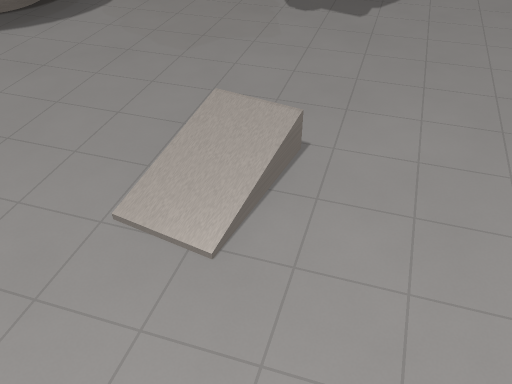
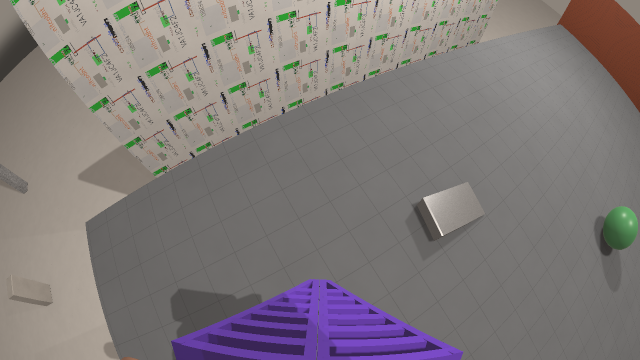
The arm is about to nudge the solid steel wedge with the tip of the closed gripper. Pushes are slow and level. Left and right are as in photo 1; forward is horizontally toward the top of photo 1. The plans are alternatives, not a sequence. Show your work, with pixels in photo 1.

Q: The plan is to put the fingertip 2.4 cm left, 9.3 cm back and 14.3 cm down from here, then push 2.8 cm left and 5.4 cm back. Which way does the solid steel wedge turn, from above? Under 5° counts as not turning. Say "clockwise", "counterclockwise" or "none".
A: Center of mass: [226, 155]
Path: [281, 78] to [224, 130]
Looking along the push, its line passes 0.8 cm right of the center of mass.
Pushing on the right turns it counterclockwise.
Answer: counterclockwise

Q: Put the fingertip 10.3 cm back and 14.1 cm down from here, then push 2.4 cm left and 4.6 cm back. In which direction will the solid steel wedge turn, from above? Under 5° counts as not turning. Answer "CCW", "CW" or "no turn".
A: Center of mass: [226, 155]
Path: [327, 82] to [286, 128]
Looking along the push, its line passes 1.8 cm left of the center of mass.
Pushing on the left turns it clockwise.
Answer: CW

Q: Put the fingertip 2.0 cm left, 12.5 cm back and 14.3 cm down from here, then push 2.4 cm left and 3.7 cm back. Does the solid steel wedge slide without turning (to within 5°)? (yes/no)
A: Center of mass: [226, 155]
Path: [291, 105] to [239, 148]
Looking along the push, its line passes 0.5 cm left of the center of mass.
Pushing on the left turns it clockwise.
Answer: no

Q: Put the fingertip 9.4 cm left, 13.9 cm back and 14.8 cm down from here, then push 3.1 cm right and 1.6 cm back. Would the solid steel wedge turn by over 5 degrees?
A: Center of mass: [226, 155]
Path: [139, 131] to [200, 150]
The line of the push goes through the center of mass.
That leaves almost no lever to turn it.
Answer: No
